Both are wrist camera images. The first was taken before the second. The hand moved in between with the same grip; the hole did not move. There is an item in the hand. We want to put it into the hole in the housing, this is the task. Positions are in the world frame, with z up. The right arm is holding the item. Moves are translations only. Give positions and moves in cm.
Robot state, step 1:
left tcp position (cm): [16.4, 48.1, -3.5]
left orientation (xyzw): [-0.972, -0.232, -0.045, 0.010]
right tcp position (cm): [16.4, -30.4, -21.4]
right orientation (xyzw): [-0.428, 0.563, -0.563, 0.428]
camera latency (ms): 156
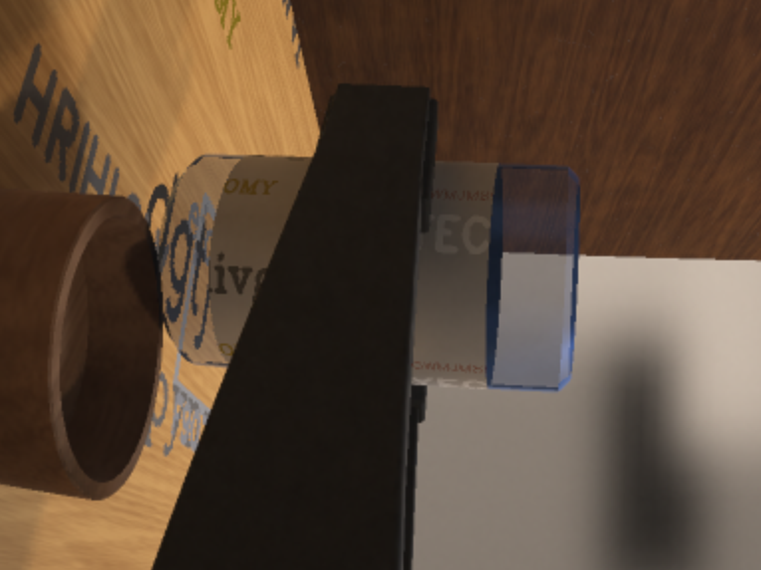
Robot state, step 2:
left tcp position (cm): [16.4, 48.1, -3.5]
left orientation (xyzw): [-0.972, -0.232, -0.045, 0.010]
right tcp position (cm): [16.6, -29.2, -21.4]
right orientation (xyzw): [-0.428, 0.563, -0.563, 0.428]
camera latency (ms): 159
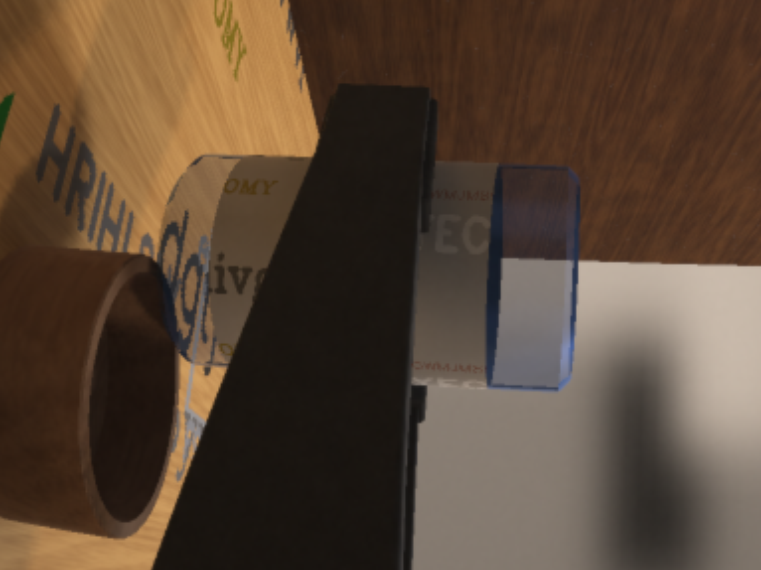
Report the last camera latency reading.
159 ms
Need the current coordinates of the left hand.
[16.4, 48.1, -3.5]
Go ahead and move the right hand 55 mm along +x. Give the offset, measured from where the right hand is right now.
[5.5, 0.0, 0.0]
